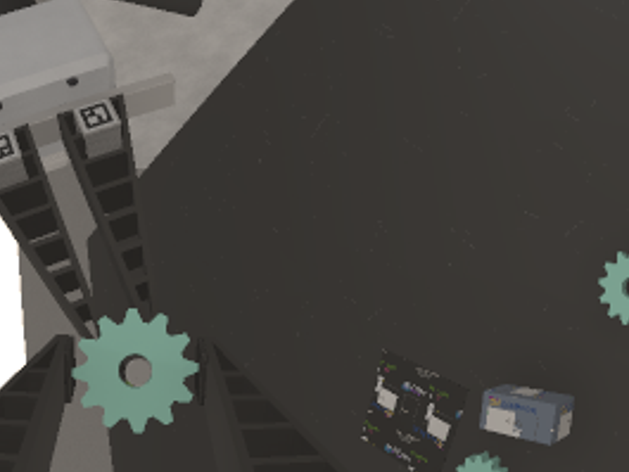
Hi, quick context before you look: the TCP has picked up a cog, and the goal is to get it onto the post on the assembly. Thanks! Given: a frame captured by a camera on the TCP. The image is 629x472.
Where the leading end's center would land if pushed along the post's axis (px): [135, 370]
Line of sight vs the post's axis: 0.4°
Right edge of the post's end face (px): [151, 372]
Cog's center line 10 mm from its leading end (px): [135, 370]
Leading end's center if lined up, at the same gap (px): [139, 372]
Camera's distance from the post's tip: 18.5 cm
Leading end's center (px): [135, 370]
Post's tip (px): [139, 372]
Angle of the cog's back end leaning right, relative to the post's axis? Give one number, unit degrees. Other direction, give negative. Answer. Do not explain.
0.0
